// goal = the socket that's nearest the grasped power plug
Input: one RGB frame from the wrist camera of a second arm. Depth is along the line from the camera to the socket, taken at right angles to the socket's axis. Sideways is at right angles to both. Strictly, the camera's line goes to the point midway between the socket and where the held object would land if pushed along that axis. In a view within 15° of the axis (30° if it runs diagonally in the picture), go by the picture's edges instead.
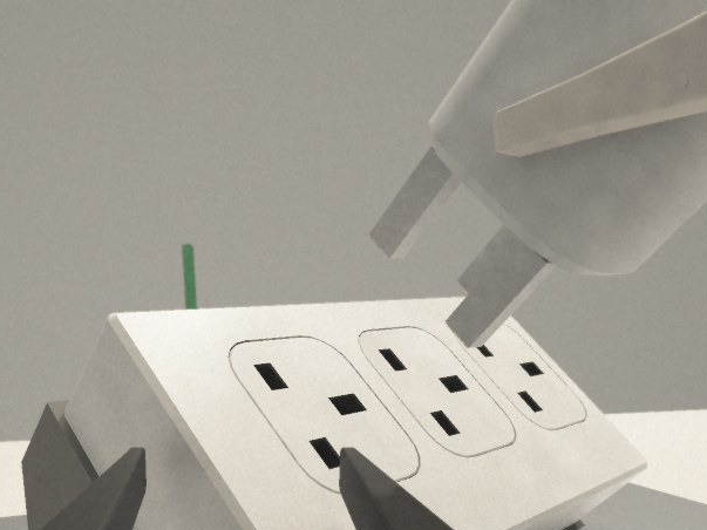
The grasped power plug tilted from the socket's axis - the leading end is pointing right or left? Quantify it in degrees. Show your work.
Leading end at (451,290)
50 mm back along its center line: (680,17)
If it were straight, that would be at (680,17)
The difference has a component of 0.0 px left
At about 7.25 px/mm, that's 0.0 / 7.25 = 0.0 mm
Its back end leans asin(0.0 / 50) = 0° that way
Answer: 0°
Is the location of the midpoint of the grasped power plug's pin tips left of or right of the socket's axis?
right
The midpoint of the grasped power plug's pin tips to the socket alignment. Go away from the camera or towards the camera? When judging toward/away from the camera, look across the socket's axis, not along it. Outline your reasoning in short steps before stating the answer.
Leading end at (451,290), socket at (326,408)
Gap along the axis ≈ 40.7 mm
Pushed straight in, it lands at (331,432)
Its miss has a component of 16.0 px towards the camera
Scale that way ≈ 2.53 px/mm
Offset = 16.0 / 2.53 = 6.3 mm
Answer: away
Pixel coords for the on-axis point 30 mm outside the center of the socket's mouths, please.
(407,308)
